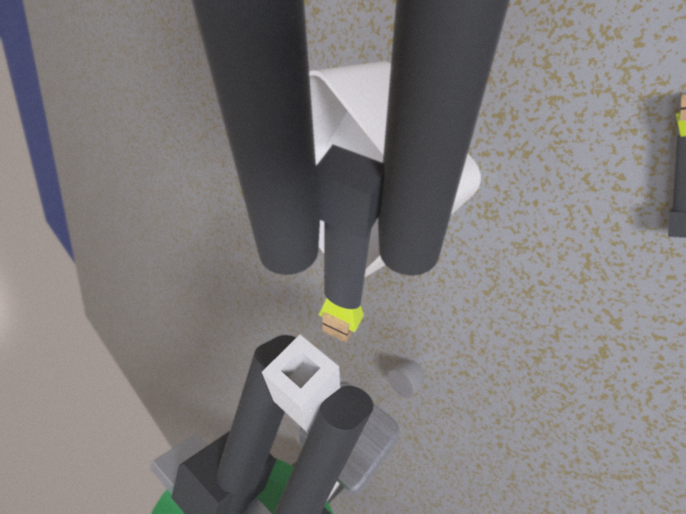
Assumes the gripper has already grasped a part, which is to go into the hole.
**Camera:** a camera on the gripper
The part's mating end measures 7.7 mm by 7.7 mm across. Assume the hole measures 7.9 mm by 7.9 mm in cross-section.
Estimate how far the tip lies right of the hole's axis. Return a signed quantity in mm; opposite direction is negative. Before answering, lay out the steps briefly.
Tip at x=340, y=326, hole at x=300, y=369
Gap along the axis ≈ 0.8 mm
Pushed straight in, it lands at x=340, y=327
Its miss has a component of 44.7 px right
Scale that way ≈ 3.48 px/mm
Offset = 44.7 / 3.48 = 12.8 mm
=> 12.8
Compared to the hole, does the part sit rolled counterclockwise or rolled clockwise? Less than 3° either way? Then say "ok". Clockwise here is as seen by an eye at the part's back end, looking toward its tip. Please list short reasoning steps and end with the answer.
Across its tip, its midline runs from x=328, y=321 to x=352, y=332
Matched to the hole, that would run from x=330, y=318 to x=350, y=334
So it's rolled about 14° counterclockwise
=> counterclockwise
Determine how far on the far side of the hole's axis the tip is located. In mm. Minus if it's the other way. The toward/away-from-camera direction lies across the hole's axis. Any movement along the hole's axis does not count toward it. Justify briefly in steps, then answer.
Tip at x=340, y=326, hole at x=300, y=369
Gap along the axis ≈ 0.8 mm
Pushed straight in, it lands at x=340, y=327
Its miss has a component of 35.7 px away from the camera
Scale that way ≈ 3.2 px/mm
Offset = 35.7 / 3.2 = 11.2 mm
=> 11.2
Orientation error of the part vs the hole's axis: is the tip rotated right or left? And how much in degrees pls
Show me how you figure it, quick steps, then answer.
Tip at x=340, y=326
50 mm back along its center line: x=347, y=219
If it were straight, that would be at x=336, y=211
The difference has a component of 9.7 px right
At about 4.91 px/mm, that's 9.7 / 4.91 = 2.0 mm
Its back end leans asin(2.0 / 50) = 2° that way, so its tip points left
=> left, 2°
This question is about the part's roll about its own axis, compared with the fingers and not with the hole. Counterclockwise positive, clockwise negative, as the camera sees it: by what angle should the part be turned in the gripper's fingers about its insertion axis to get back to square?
26°
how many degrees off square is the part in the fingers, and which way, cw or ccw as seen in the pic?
26° cw
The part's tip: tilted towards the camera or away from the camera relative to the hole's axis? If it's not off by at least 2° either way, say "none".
away
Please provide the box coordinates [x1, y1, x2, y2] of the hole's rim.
[280, 350, 320, 388]
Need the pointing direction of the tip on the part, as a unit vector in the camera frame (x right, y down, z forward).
[-0.03, 0.56, 0.83]
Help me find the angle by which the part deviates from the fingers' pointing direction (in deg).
4°
